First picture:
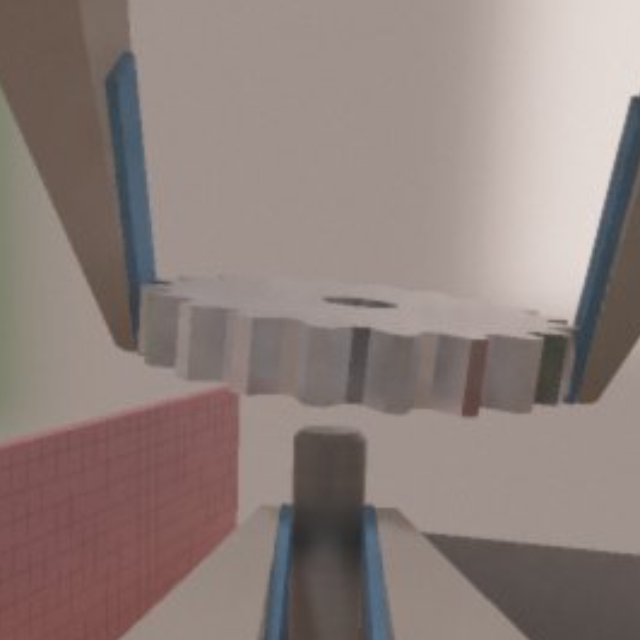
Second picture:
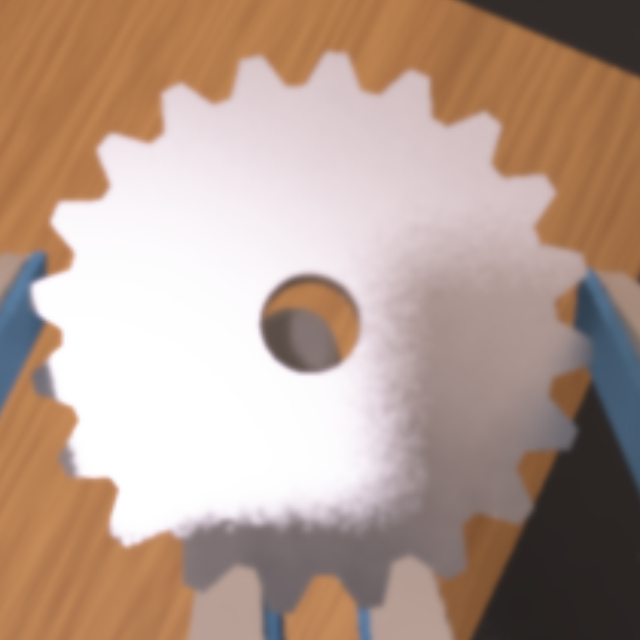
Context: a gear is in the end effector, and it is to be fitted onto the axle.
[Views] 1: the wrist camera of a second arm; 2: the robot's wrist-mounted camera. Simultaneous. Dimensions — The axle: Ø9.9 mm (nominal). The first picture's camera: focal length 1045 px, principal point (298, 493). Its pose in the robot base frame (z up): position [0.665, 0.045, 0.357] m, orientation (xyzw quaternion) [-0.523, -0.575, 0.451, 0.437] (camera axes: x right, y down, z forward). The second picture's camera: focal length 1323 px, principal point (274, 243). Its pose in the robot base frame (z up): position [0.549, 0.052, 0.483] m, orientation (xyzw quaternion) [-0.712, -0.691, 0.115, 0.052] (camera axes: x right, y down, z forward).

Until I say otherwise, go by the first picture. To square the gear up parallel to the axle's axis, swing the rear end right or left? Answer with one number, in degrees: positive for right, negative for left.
-4.1
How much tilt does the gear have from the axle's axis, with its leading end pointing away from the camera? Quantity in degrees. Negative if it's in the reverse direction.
4.5
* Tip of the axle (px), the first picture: (330, 429)
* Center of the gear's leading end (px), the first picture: (352, 367)
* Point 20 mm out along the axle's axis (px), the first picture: (335, 277)
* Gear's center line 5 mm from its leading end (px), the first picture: (356, 329)
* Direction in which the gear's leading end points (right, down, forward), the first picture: [-0.09, 0.95, 0.29]
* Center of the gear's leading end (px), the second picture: (309, 331)
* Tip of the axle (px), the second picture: (292, 348)
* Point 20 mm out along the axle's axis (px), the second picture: (274, 316)
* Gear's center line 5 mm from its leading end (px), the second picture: (309, 327)
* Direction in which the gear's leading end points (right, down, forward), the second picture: [0.02, 0.16, 0.99]
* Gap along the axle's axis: 8.4 mm
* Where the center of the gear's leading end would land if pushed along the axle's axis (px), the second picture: (314, 344)
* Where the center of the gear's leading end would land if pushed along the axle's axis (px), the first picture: (349, 429)
